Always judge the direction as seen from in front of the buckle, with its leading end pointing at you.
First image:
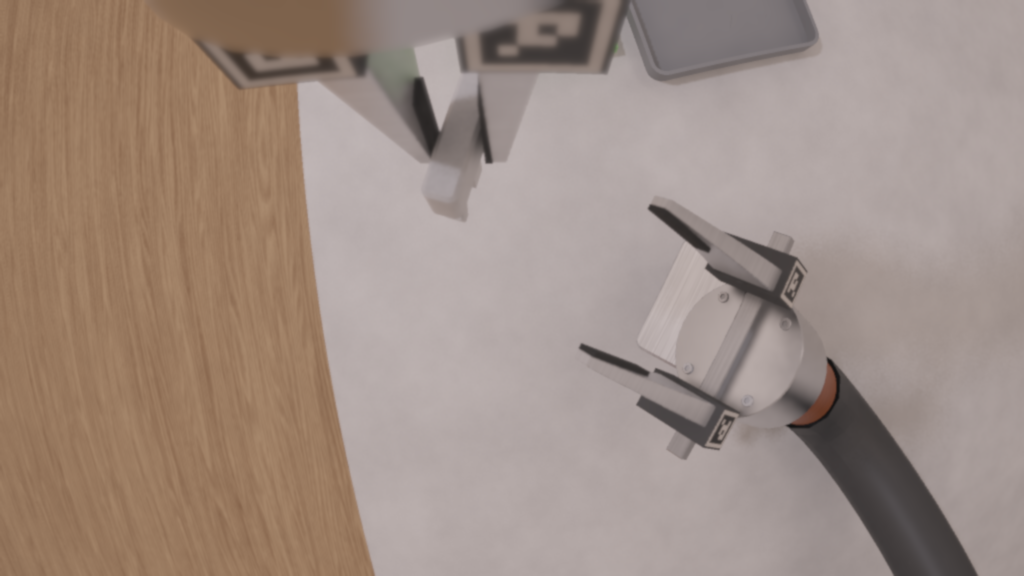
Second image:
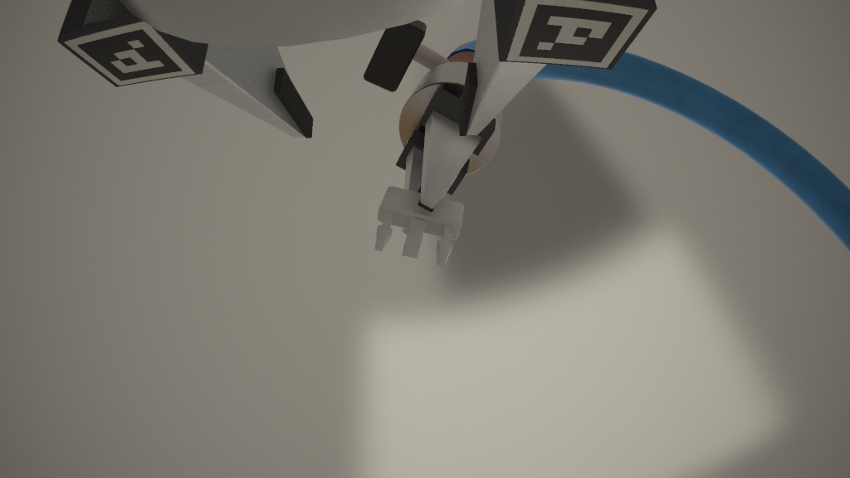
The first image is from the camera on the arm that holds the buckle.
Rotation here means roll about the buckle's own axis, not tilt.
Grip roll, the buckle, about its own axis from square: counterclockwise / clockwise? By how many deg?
counterclockwise, 16°
